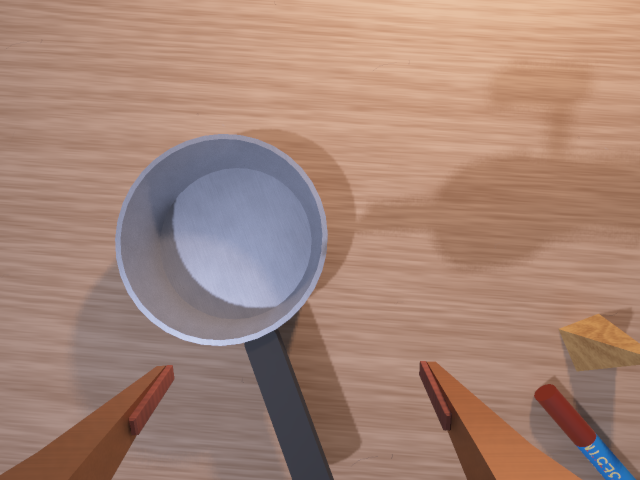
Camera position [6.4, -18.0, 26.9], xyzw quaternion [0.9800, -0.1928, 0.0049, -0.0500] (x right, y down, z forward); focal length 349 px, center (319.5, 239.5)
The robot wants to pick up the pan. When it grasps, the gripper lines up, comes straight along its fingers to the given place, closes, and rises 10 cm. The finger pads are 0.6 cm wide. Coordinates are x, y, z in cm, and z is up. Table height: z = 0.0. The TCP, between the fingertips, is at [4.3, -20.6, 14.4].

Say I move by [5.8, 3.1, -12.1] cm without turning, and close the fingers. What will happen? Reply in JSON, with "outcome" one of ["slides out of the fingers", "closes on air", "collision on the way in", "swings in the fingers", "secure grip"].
{"outcome": "swings in the fingers"}

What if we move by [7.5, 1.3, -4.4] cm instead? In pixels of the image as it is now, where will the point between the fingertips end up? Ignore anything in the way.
[438, 258]

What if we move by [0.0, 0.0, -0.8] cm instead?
[298, 363]

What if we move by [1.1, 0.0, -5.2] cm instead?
[325, 332]
